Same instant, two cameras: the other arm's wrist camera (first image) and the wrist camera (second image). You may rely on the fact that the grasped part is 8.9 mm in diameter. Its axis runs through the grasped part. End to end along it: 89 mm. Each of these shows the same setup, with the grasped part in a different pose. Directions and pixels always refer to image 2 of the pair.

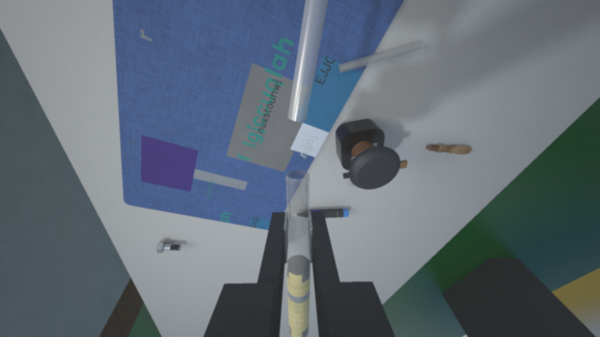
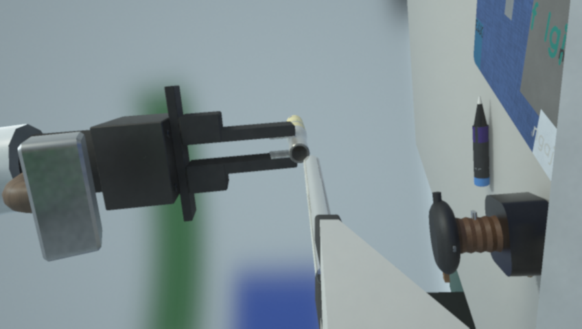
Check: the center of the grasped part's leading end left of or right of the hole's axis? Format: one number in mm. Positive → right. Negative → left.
5.6
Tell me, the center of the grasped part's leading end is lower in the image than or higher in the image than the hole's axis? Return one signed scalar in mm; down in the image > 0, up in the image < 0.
-0.7
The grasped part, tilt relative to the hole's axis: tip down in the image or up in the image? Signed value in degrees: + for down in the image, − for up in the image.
-10
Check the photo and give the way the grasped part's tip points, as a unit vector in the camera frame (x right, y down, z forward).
[-0.01, -0.41, 0.91]

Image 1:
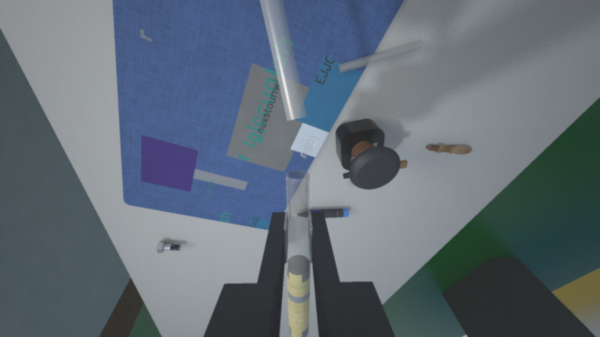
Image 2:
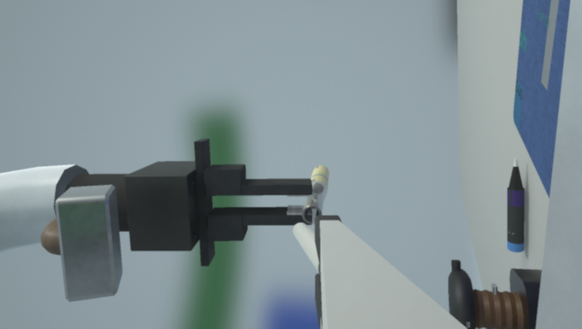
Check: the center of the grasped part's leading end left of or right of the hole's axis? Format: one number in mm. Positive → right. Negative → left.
-4.1
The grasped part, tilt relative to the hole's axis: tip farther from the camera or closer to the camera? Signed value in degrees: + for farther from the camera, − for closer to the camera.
15
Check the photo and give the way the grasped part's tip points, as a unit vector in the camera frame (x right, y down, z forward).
[-0.08, 0.04, 1.00]

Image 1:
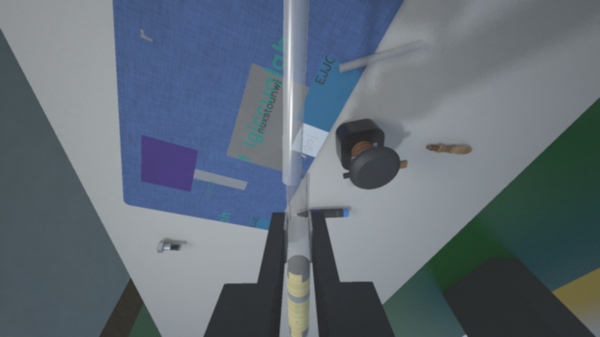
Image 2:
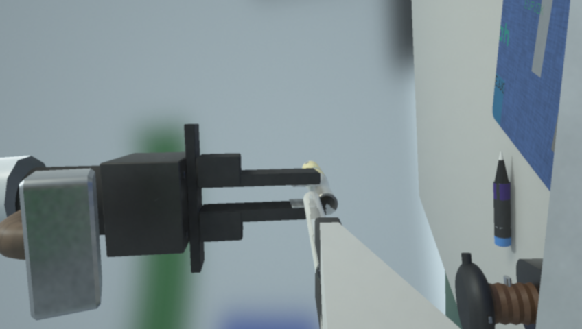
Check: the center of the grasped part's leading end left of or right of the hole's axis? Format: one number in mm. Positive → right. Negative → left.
-8.5
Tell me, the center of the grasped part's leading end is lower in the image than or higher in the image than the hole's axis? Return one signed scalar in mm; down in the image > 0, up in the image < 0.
-2.9
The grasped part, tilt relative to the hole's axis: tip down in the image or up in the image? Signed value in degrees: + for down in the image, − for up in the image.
-2
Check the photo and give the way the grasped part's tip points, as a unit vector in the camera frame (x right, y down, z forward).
[-0.01, -0.17, 0.99]

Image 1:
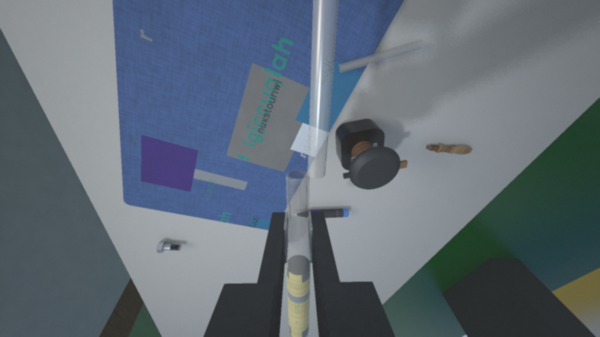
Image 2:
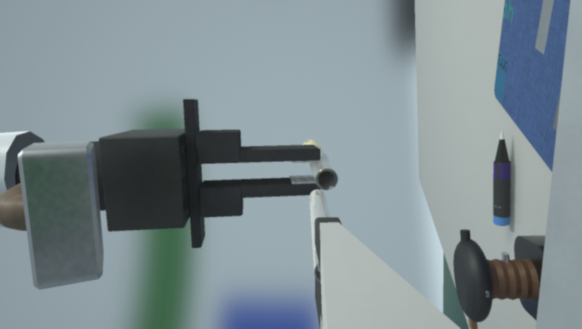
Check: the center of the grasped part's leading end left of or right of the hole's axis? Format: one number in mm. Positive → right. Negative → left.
-5.1
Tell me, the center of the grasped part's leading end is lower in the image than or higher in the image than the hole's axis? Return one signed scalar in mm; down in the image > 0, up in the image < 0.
9.5
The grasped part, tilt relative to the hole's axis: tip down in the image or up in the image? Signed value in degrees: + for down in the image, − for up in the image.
-1
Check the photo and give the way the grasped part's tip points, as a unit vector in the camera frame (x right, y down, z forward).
[0.03, -0.18, 0.98]

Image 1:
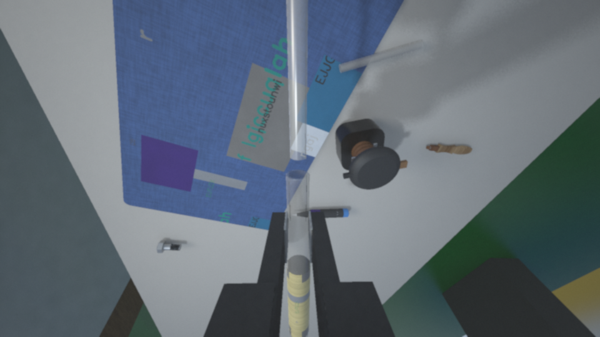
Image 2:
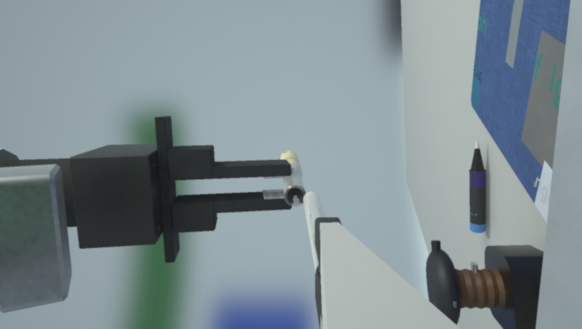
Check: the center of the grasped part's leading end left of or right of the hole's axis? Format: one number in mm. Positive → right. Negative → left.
8.7
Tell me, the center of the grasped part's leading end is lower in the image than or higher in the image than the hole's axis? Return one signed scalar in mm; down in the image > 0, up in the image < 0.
0.2
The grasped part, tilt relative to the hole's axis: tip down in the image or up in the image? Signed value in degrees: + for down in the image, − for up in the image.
0
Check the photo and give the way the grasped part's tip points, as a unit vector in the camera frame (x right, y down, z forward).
[-0.01, -0.17, 0.99]
